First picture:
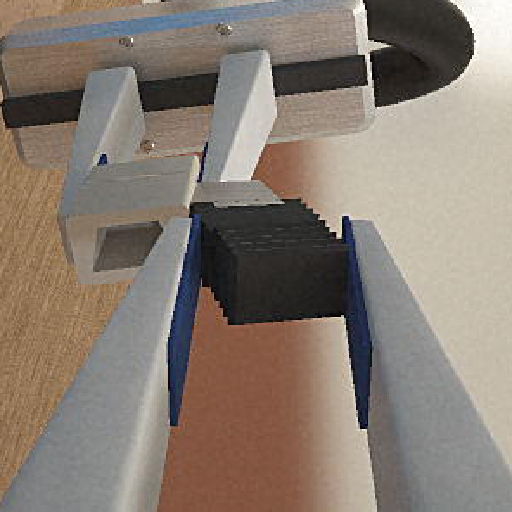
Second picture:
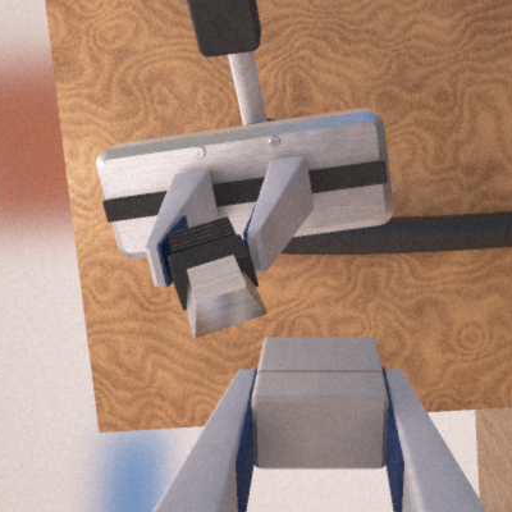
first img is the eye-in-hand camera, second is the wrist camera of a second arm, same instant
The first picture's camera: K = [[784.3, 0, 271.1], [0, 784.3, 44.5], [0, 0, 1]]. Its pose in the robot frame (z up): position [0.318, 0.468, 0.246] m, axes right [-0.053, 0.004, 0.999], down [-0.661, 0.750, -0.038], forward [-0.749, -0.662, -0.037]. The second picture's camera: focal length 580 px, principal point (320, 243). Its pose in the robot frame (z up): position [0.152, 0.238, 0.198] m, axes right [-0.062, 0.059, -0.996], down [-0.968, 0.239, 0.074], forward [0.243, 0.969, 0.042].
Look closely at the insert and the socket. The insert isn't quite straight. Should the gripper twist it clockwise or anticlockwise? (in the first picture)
anticlockwise
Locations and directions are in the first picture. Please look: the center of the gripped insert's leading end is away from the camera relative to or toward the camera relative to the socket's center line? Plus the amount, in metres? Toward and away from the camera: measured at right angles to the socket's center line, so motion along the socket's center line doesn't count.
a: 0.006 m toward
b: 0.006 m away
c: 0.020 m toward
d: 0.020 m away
c
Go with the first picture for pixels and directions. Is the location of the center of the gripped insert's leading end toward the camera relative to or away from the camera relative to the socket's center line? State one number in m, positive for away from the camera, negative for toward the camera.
-0.020
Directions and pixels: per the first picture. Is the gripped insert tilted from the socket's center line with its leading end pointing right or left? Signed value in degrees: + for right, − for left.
-14
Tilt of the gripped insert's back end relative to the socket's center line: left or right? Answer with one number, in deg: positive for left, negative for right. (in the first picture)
-14
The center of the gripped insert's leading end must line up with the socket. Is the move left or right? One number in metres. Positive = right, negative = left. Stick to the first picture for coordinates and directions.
-0.018
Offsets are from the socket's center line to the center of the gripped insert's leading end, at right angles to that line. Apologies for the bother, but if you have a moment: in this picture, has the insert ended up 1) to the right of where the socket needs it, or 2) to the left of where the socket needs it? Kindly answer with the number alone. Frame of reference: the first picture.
1
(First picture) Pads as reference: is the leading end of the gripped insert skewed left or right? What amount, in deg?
left, 17°
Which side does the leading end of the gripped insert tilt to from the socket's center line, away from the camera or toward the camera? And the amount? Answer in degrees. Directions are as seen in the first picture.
away, 15°
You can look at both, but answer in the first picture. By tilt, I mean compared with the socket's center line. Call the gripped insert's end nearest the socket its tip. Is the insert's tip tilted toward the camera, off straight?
No.
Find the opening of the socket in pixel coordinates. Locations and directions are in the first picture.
(132, 245)
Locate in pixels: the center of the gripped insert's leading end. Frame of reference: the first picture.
(227, 204)
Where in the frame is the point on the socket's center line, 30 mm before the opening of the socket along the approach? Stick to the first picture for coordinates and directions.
(104, 331)
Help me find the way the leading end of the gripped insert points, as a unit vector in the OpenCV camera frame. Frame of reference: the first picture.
[-0.29, -0.10, 0.95]
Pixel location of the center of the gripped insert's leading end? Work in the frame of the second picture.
(226, 310)
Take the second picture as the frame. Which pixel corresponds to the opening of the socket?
(319, 369)
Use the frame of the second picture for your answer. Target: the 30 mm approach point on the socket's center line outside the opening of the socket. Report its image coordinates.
(319, 318)
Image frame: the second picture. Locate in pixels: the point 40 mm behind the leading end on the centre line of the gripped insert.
(204, 244)
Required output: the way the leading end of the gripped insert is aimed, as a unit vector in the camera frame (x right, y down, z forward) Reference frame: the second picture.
[0.31, 0.42, -0.85]
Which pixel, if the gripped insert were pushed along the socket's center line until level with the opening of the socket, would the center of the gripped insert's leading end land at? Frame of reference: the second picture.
(221, 325)
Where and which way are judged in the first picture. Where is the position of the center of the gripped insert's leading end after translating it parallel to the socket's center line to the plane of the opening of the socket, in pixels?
(229, 185)
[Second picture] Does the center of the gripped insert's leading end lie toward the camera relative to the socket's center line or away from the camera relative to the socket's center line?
toward
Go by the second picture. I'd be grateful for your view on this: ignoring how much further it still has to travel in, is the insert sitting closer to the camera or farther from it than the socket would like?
closer
